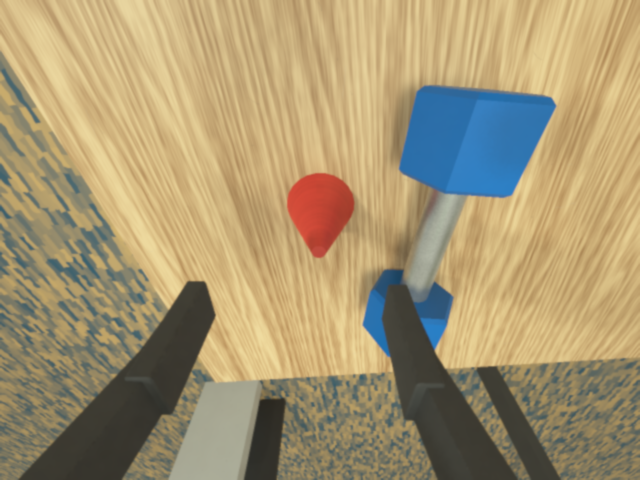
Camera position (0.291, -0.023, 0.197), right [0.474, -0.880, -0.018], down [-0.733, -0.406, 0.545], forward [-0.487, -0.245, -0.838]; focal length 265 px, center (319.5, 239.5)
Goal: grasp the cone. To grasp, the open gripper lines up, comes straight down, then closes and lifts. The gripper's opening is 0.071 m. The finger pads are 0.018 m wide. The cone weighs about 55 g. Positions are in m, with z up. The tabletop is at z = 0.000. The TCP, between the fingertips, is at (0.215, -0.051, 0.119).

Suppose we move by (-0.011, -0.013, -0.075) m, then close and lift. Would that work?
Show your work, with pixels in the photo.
Open fingertips: (265, 234) and (369, 236)
Their height above the table: 0.045 m
Way in: clear.
The fingers overlap it by 0.020 m from their tips.
Width at the pads: 0.022 m
Once gripped, the pads press on it about 20° from head-on.
Weight: about 55 g
Center of mass: (320, 216), 0.001 m horizontally from the middle of where it's gripped
The pads can hold that.
Answer: Yes

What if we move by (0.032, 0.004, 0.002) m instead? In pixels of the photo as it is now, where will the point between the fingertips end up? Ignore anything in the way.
(326, 244)

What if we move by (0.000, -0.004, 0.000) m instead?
(307, 304)
